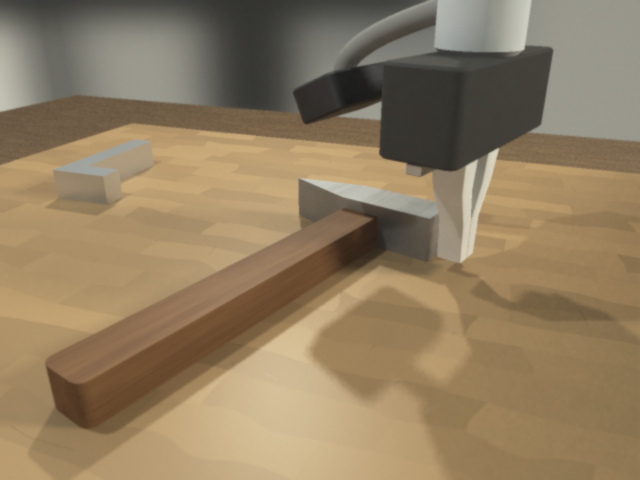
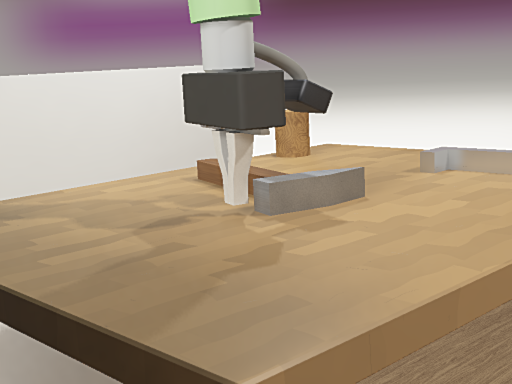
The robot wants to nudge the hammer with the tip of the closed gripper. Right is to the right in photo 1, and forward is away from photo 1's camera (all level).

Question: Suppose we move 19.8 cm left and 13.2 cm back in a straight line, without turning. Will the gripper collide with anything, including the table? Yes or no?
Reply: Yes
